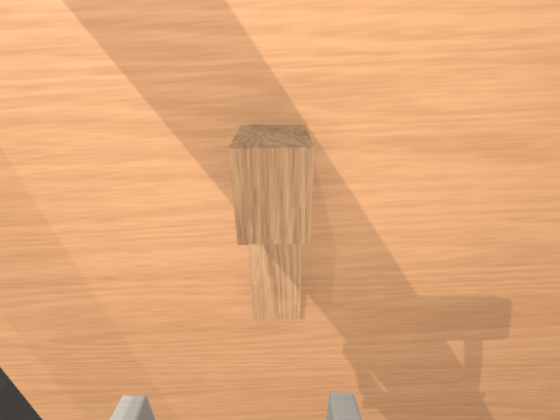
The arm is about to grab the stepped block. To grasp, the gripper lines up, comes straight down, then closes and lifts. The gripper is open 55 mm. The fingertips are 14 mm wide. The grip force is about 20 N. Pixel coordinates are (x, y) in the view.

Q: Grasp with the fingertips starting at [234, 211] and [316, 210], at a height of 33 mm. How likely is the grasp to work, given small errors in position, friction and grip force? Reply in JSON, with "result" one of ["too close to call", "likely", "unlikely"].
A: {"result": "likely"}
